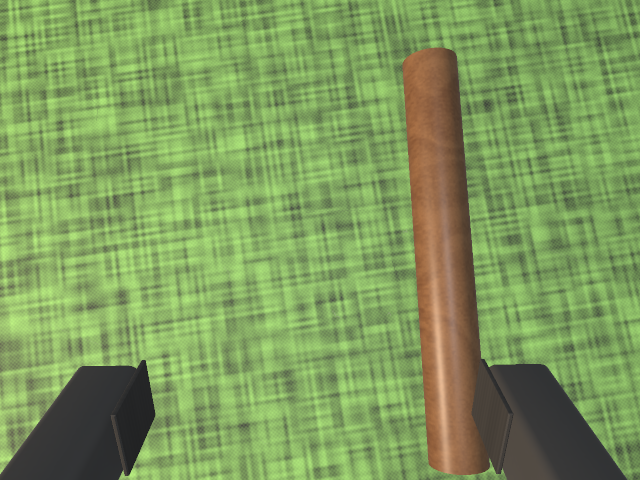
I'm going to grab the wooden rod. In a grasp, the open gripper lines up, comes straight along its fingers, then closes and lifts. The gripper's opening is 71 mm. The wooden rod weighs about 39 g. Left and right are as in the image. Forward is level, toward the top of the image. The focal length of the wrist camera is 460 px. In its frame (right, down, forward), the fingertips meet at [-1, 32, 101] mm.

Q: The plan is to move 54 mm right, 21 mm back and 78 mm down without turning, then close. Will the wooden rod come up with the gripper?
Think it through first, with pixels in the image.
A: Open fingertips: [363, 405] and [549, 404]
Their height above the table: 15 mm
Way in: clear.
The fingers overlap it by 13 mm from their tips.
Width at the pads: 22 mm
Once gripped, the pads press on it about 5° from head-on.
Weight: about 39 g
Center of mass: [443, 252]
The pads can hold that.
Answer: Yes

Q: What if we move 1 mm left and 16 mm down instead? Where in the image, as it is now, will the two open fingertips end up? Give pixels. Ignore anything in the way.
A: [169, 375] and [449, 374]

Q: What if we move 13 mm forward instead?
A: [153, 328] and [472, 327]

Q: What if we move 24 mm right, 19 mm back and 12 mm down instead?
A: [266, 461] and [563, 460]
